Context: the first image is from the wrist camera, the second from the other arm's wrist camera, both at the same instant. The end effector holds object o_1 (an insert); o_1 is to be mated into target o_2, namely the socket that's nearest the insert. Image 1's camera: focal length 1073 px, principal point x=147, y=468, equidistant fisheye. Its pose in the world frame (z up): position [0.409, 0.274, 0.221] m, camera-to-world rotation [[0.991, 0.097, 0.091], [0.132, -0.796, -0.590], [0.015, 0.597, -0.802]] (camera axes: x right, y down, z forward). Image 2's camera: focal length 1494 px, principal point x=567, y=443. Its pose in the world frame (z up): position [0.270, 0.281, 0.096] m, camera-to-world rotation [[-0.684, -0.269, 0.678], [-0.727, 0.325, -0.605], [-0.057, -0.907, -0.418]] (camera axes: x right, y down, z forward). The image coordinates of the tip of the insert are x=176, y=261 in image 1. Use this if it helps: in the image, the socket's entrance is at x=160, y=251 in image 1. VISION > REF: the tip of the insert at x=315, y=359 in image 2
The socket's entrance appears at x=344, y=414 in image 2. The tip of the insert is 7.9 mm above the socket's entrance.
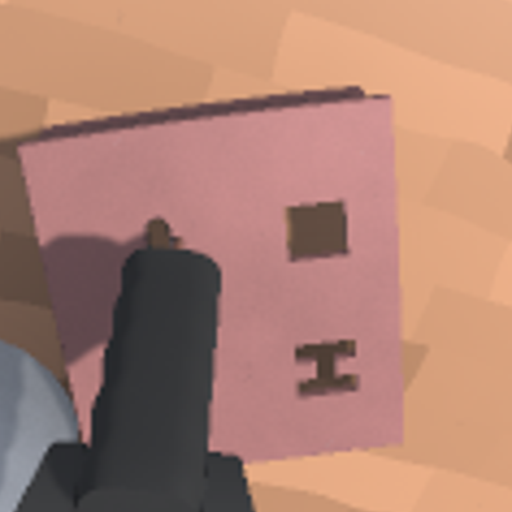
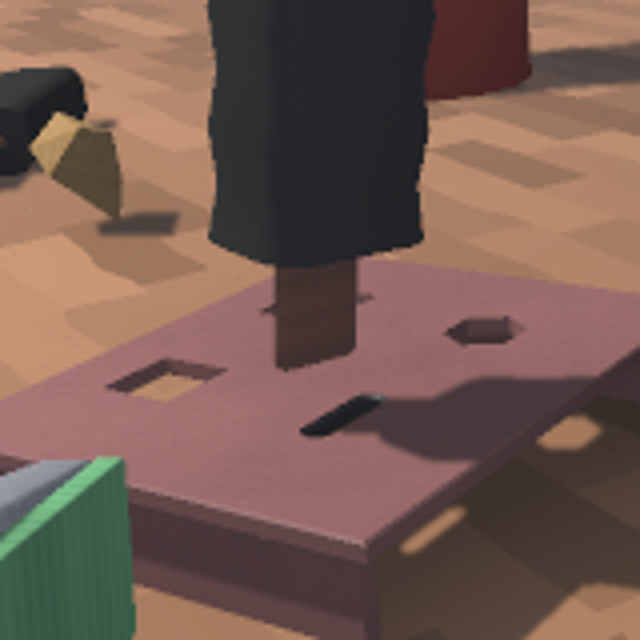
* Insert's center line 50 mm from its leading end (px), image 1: x=153, y=417
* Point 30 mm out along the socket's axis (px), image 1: x=165, y=319
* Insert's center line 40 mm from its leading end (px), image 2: x=322, y=53
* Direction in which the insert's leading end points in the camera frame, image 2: [-0.09, 0.91, 0.41]
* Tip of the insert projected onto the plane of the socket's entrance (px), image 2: x=322, y=413
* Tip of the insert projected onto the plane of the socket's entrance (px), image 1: x=174, y=245
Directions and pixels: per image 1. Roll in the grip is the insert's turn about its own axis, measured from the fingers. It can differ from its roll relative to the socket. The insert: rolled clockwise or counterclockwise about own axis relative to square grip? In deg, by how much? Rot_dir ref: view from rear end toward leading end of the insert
0 deg
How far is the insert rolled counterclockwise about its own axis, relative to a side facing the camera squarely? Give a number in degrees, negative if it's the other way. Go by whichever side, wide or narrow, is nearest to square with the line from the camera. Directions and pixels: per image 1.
4
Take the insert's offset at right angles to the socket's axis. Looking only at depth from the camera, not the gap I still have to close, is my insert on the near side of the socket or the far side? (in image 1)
It's on the near side.
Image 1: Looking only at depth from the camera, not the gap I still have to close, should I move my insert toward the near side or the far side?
Toward the far side.
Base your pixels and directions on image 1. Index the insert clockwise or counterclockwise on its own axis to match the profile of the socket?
Counterclockwise
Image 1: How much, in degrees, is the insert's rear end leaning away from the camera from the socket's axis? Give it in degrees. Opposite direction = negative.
5
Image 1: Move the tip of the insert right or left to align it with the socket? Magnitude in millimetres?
Left, 3 mm
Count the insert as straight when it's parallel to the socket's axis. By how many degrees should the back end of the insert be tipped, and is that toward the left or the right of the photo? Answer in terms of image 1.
7°, toward the right.
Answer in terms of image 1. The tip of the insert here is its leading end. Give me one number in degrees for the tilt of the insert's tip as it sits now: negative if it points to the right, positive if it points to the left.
-7°
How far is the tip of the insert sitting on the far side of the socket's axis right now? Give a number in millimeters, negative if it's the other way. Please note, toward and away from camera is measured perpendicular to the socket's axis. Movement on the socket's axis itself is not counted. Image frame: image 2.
1
